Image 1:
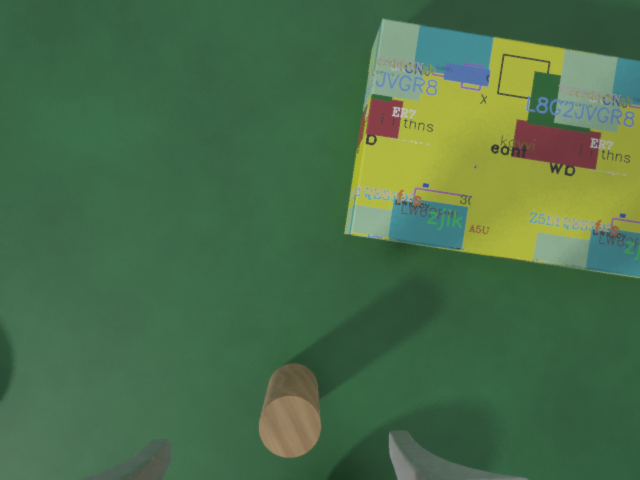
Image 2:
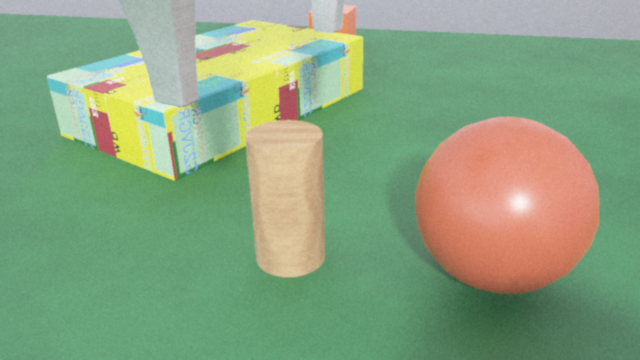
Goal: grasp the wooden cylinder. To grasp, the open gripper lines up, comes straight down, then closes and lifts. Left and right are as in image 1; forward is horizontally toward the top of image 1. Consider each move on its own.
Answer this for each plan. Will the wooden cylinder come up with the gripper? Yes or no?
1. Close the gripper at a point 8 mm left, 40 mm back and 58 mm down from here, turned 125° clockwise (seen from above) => No
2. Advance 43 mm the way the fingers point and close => Yes
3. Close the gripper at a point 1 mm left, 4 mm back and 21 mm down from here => No
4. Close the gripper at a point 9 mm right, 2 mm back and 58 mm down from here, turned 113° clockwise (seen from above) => Yes
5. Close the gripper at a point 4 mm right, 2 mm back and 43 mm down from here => Yes
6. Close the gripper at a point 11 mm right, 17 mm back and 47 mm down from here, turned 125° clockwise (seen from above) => No
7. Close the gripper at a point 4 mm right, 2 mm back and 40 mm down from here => Yes
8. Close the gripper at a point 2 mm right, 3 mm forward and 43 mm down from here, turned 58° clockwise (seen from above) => Yes
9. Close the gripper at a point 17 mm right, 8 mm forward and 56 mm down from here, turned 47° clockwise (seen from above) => No
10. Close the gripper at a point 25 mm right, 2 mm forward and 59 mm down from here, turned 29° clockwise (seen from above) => No
